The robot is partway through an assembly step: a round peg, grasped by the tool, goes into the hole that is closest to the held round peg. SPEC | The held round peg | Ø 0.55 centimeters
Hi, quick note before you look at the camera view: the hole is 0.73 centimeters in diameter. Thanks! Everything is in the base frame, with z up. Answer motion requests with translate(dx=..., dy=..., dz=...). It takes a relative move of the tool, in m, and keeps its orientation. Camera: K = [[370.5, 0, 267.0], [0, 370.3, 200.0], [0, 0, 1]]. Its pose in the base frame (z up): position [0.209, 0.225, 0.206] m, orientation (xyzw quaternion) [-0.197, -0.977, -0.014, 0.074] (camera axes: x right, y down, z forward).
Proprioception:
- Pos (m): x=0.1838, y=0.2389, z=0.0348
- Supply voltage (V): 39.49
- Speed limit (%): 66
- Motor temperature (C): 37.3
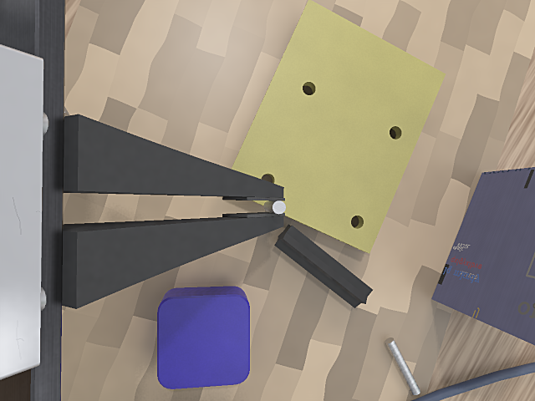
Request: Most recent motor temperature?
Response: 37.3 C
